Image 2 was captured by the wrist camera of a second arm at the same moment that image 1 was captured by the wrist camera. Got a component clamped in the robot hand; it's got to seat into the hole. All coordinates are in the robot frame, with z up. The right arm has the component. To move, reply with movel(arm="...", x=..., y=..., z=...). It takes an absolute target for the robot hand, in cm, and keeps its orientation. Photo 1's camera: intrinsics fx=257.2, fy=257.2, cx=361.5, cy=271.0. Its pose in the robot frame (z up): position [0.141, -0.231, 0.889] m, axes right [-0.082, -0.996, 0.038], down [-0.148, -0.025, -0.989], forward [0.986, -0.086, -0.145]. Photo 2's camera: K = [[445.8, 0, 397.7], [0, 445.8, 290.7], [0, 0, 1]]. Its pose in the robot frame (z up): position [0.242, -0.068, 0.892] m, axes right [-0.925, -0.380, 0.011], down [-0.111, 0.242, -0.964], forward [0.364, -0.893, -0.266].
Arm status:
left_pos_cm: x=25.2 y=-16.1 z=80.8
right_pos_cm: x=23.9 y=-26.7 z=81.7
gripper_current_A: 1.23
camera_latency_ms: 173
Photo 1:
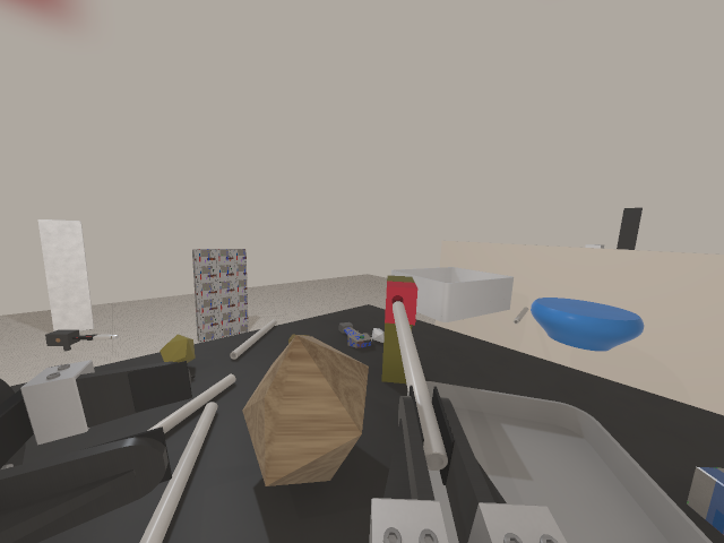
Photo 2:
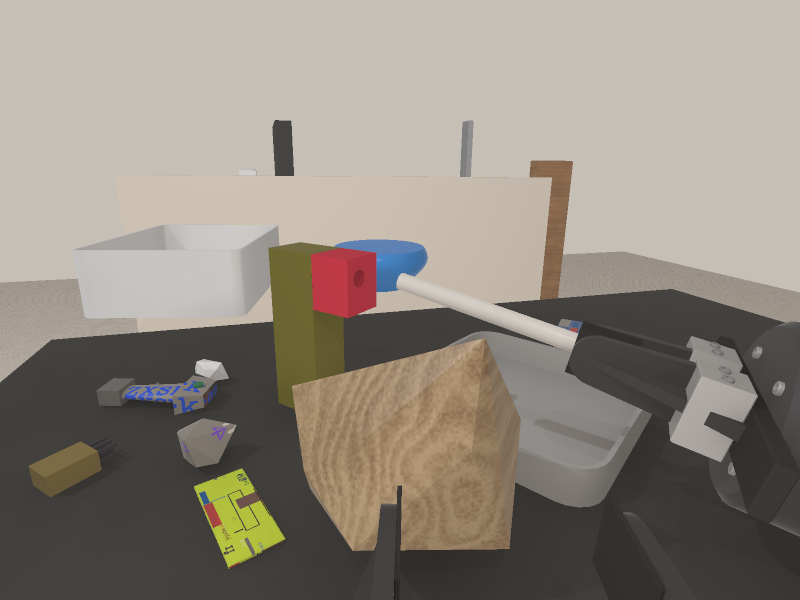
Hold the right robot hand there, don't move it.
movel(arm="right", x=23.9, y=-26.7, z=81.7)
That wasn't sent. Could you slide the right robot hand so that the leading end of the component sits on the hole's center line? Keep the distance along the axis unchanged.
movel(arm="right", x=23.9, y=-26.8, z=81.4)
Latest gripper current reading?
1.23 A
